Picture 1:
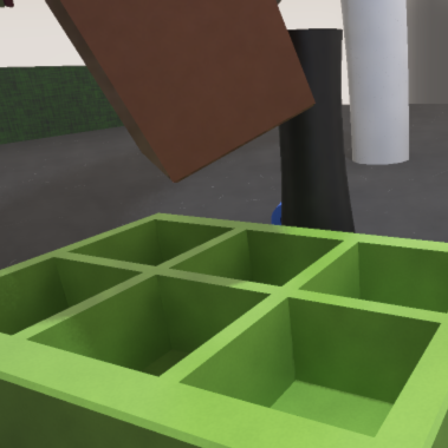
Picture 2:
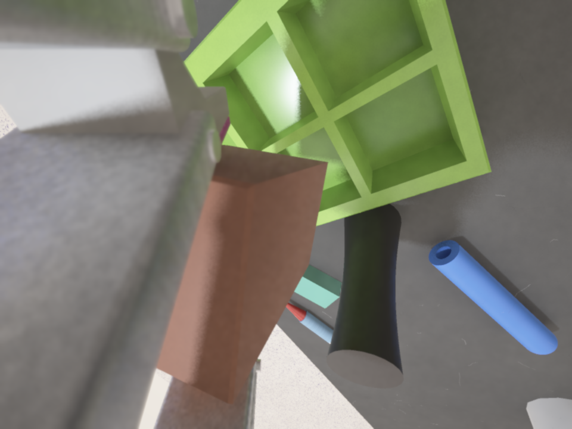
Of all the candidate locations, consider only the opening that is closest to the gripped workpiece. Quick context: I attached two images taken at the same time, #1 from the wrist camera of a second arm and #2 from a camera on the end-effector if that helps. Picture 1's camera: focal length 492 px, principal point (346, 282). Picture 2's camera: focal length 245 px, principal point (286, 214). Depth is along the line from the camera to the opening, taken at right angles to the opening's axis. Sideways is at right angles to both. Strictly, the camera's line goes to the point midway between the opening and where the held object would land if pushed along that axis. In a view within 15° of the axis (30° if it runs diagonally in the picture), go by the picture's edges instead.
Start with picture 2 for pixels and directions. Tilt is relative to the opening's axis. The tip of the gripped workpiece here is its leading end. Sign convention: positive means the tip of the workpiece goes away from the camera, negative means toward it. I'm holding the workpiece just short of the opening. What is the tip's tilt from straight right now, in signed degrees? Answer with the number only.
19
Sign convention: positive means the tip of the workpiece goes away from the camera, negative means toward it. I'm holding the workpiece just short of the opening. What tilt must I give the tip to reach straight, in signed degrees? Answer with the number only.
-19
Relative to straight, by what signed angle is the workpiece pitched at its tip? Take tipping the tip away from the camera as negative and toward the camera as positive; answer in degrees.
-19°
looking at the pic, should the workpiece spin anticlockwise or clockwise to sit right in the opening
anticlockwise
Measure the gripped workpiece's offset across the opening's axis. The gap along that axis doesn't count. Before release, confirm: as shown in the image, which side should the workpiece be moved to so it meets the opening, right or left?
Right
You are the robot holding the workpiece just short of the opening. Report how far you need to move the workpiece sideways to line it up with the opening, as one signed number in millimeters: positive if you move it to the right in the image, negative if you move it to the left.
+13 mm
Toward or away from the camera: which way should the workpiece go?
Away from the camera
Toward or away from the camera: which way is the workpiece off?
Toward the camera
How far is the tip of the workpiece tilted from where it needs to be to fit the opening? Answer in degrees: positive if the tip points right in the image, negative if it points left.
+11°
